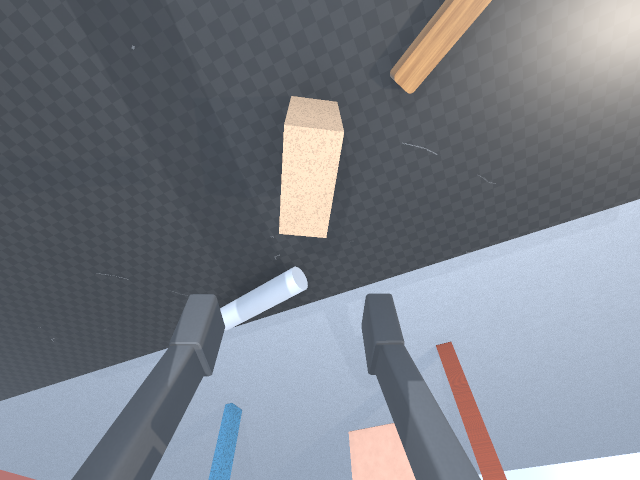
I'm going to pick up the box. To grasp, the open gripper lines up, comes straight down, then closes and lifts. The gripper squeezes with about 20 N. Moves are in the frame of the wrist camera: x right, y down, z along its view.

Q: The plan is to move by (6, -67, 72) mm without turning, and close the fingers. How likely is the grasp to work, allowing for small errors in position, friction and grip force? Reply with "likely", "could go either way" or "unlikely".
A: could go either way
